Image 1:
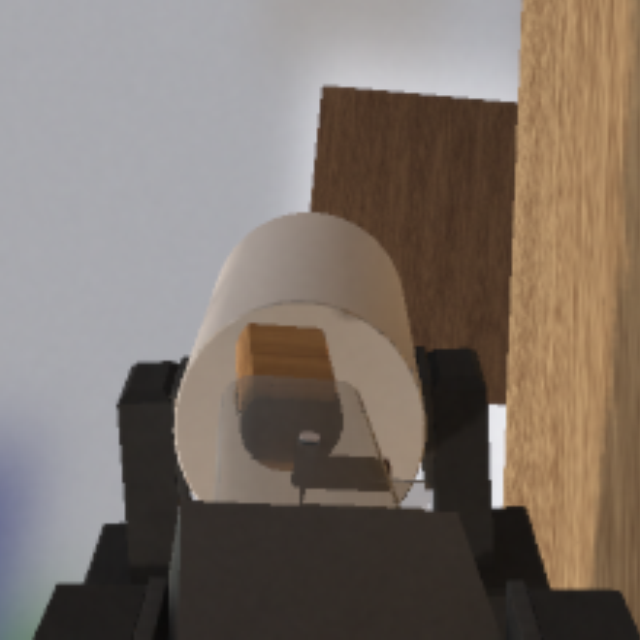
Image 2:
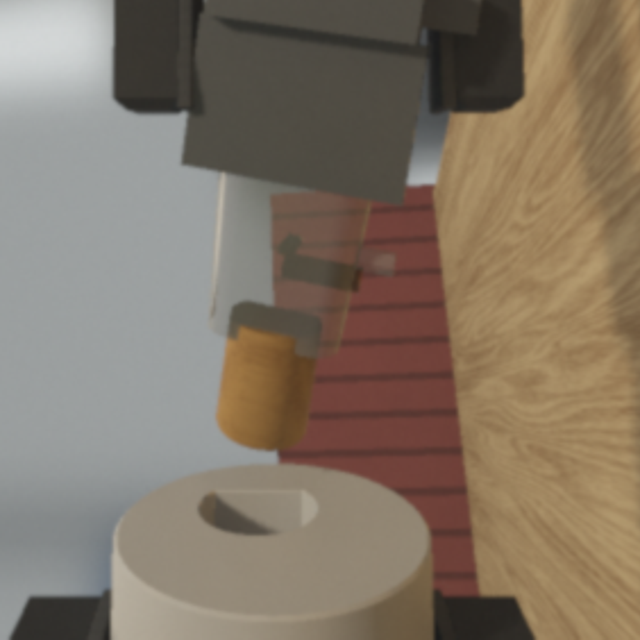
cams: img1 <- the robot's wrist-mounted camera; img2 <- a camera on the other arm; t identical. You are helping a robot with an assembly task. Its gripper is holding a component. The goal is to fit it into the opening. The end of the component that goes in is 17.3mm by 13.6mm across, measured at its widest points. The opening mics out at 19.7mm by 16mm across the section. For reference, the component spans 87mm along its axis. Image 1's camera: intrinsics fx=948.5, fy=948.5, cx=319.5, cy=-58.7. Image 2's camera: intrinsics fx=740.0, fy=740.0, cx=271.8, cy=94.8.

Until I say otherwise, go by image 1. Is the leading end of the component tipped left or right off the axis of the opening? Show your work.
Leading end at (280, 348)
50 mm back along its center line: (314, 568)
If it were straight, that would be at (259, 504)
The difference has a component of 62.7 px right
At about 7.31 px/mm, that's 62.7 / 7.31 = 8.6 mm
Its back end leans asin(8.6 / 50) = 10° that way, so its leading end points left
Answer: left

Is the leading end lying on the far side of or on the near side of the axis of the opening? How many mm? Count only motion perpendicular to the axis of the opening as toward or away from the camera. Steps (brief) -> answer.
Image 1: leading end at (280, 348), opening at (285, 396)
Image 2: leading end at (260, 425), opening at (257, 506)
Let g be the gap along the axis, d the offset away from image 1's camera, and s the offset to the right in image 1
s ≈ -2.0 mm
In image 1 it looks -8.1 mm out along the axis: 0.43 g + 0.9 d + 0.01 s = -8.1
In image 2 it looks 13.4 mm out along the axis: 0.92 g - 0.39 d - 0.08 s = 13.4
Solving: g = 8.8 mm, d = -13.2 mm
Answer: near side, 13.2 mm

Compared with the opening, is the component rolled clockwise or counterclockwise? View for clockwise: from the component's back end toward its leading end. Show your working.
Across its leading end, its midline runs from (237, 345) to (323, 350)
Matched to the opening, that would run from (237, 353) to (323, 342)
So it's rolled about 12° clockwise
Answer: clockwise

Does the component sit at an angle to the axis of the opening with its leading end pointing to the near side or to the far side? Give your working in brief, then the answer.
Leading end at (280, 348)
50 mm back along its center line: (314, 568)
If it were straight, that would be at (259, 504)
The difference has a component of 63.5 px to the far side
At about 7.31 px/mm, that's 63.5 / 7.31 = 8.7 mm
Its back end leans asin(8.7 / 50) = 10° that way, so its leading end points to the near side
Answer: near side
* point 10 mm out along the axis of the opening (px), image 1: (282, 421)
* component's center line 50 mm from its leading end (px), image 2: (298, 166)
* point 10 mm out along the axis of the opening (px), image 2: (257, 444)
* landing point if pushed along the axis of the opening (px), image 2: (260, 474)
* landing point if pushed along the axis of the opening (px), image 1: (283, 329)
